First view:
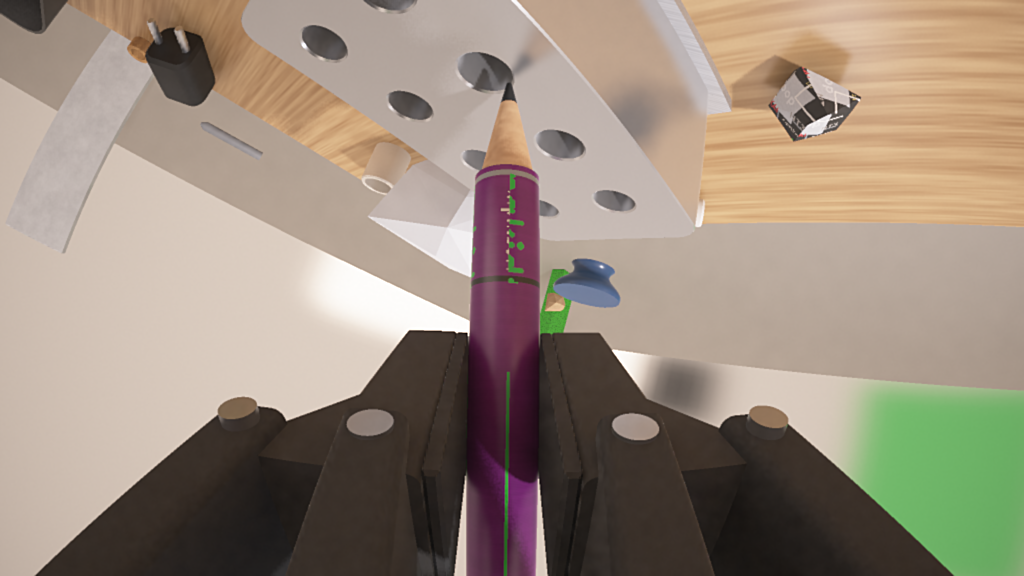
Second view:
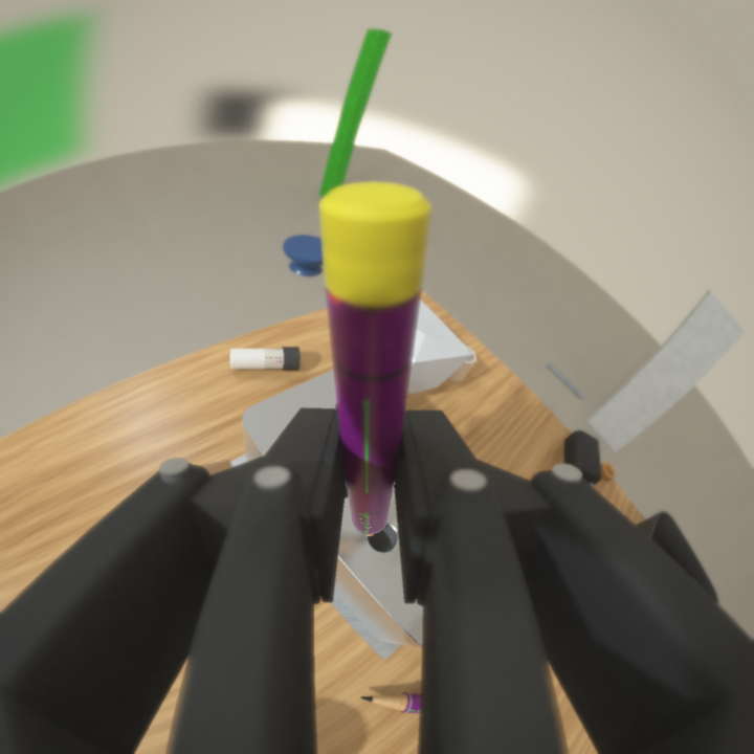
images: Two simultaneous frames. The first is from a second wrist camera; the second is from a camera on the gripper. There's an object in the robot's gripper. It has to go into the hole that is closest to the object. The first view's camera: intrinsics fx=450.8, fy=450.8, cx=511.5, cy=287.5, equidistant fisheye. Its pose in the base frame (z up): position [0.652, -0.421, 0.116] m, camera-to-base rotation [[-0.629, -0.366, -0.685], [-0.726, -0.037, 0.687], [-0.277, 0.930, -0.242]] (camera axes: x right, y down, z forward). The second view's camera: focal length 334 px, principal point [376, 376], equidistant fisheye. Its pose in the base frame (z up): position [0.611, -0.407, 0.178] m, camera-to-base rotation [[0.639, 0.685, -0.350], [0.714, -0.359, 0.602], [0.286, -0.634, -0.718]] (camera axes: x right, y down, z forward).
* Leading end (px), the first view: [509, 84]
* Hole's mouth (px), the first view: [484, 73]
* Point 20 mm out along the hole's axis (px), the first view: [450, 153]
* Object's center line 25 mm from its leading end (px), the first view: [506, 196]
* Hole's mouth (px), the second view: [383, 537]
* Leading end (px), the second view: [369, 535]
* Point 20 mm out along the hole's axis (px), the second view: [401, 523]
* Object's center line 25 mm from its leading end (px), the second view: [369, 514]
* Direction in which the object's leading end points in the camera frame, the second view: [-0.02, 0.68, 0.73]
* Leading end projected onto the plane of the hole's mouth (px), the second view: [368, 536]
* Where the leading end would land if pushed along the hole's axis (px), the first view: [511, 79]
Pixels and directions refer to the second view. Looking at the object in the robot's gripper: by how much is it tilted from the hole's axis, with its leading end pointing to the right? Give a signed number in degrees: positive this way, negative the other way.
+15
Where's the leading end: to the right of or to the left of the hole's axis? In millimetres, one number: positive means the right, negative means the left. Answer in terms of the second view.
-5.7
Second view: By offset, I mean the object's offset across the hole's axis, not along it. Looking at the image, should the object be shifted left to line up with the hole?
No
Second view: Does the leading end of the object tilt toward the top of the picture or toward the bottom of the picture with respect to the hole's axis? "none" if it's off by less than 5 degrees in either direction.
none
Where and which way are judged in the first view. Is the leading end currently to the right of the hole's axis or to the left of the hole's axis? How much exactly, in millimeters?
5.5 mm right
